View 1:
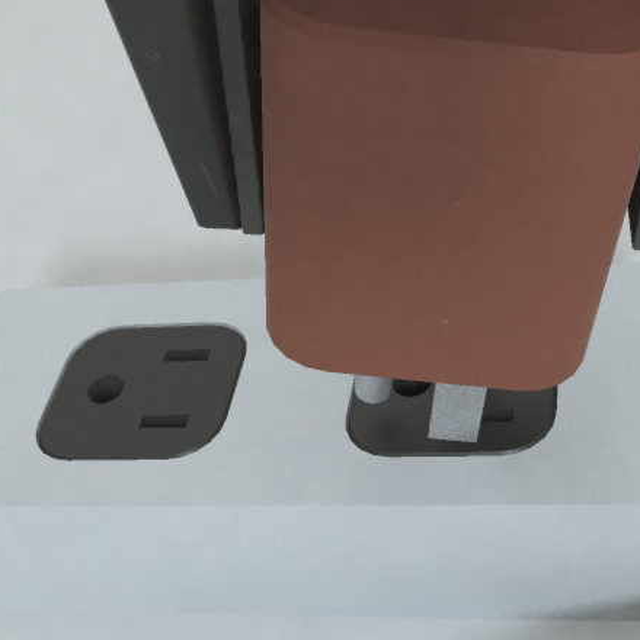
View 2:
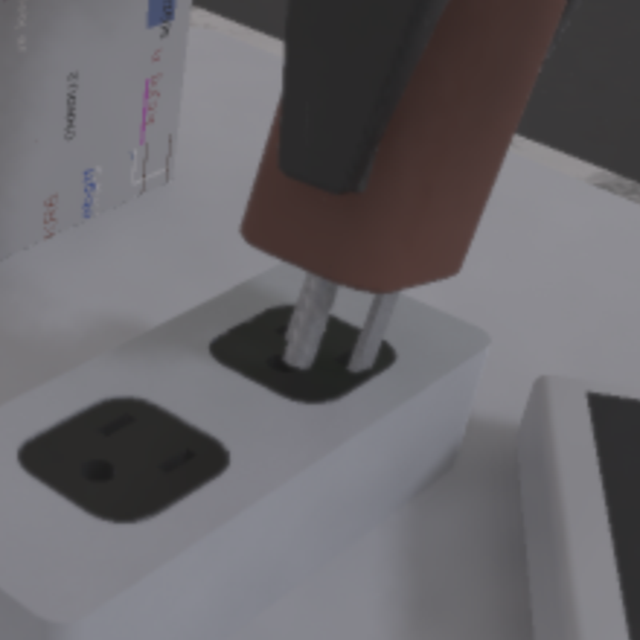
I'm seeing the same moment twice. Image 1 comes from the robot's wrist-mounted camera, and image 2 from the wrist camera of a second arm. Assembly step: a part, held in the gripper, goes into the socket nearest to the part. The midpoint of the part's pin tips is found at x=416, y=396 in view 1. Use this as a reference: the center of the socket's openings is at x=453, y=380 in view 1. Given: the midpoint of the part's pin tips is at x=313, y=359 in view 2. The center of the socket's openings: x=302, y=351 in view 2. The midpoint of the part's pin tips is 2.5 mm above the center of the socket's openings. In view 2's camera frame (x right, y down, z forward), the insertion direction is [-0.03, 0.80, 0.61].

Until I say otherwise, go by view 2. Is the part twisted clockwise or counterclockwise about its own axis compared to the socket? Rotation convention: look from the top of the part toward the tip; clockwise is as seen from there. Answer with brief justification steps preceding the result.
Across its tip, its midline runs from x=278, y=342 to x=349, y=376
Matched to the socket, that would run from x=279, y=342 to x=347, y=376
So it's rolled about 4° counterclockwise
=> Counterclockwise
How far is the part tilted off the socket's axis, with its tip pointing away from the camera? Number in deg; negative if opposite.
-13
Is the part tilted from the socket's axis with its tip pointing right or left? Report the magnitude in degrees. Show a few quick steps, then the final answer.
Tip at x=313, y=359
30 mm back along its center line: x=373, y=188
If it were straight, that would be at x=345, y=196
The difference has a component of 26.5 px right
At about 6.5 px/mm, that's 26.5 / 6.5 = 4.1 mm
Its top leans asin(4.1 / 30) = 8° that way, so its tip points left
=> 8 degrees left
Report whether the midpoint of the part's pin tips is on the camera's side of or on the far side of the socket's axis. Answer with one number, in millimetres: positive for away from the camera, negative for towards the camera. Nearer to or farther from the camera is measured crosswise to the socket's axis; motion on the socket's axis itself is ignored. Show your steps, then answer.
View 2: tip at x=313, y=359, socket at x=302, y=351
View 1: tip at x=416, y=396, socket at x=453, y=380
Let g be the gap along the axis, d the offset away from view 2's camera, and s the offset to the right in view 2
s ≈ 2.0 mm
In view 2 it looks -1.1 mm out along the axis: 0.86 g + 0.51 d = -1.1
In view 1 it looks -5.4 mm across the axis (right is positive): 0.96 d + 0.27 s = -5.4
Solving: g = 2.4 mm, d = -6.2 mm
=> -6.2
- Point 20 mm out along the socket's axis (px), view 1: x=430, y=274
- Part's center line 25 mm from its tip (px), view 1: x=433, y=262
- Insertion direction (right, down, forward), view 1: [0.16, 0.68, 0.71]
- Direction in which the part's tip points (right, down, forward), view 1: [-0.09, 0.66, 0.74]
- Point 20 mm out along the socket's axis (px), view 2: x=322, y=248
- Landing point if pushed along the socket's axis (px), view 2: x=310, y=371
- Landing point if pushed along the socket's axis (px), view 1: x=419, y=408
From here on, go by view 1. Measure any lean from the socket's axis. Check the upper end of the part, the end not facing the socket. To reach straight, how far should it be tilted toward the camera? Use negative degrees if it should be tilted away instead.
-5°
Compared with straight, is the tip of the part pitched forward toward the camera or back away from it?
The tip is pitched back away from the camera.
